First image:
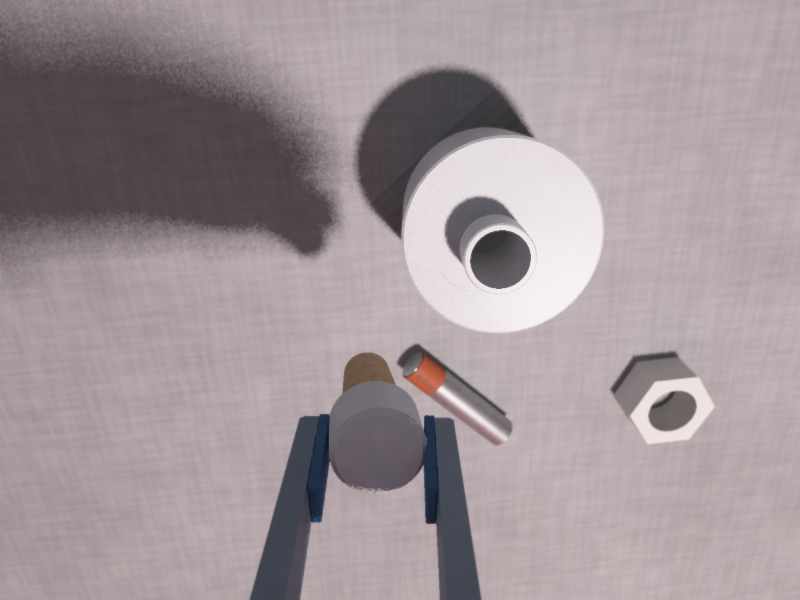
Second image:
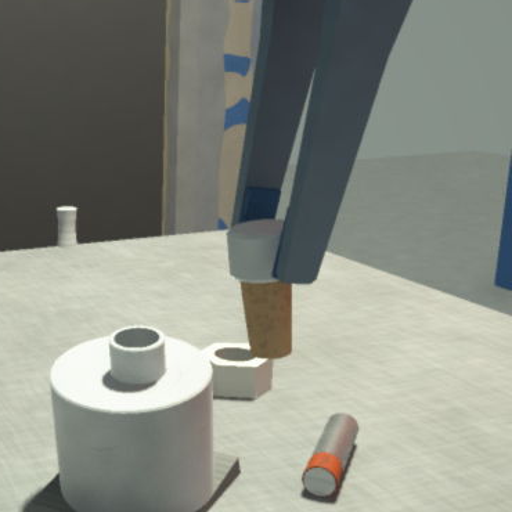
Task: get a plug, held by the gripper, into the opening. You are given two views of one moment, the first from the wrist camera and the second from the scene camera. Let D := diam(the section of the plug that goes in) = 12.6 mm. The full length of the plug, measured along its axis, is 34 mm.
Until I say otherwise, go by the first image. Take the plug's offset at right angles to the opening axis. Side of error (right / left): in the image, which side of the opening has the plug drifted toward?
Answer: Left

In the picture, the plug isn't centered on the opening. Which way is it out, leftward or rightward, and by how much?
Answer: Leftward, 32.7 mm

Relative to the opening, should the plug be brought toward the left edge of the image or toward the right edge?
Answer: It should be brought toward the right edge.

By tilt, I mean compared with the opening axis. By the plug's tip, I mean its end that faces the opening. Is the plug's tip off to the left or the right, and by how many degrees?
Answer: The left, 8°

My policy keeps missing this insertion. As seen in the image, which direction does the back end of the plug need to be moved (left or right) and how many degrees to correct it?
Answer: Left, 8 degrees

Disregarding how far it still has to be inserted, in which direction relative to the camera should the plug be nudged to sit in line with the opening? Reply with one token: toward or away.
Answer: toward

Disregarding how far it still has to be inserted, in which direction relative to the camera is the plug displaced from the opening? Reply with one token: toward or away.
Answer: away
